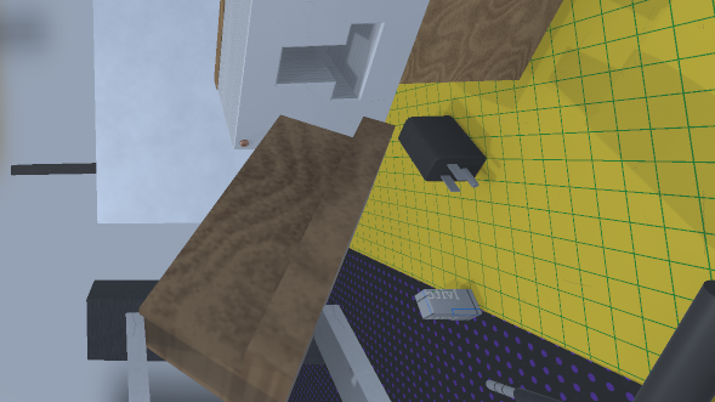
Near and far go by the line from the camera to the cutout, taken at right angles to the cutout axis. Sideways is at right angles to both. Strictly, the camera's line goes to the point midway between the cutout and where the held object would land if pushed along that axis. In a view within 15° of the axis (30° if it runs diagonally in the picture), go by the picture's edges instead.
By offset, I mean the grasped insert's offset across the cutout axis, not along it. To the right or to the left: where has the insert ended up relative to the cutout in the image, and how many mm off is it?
To the left, 17.3 mm

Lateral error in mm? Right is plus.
-17.3 mm

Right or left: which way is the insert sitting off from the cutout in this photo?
left

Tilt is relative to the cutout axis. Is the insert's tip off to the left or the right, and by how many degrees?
The right, 27.7°
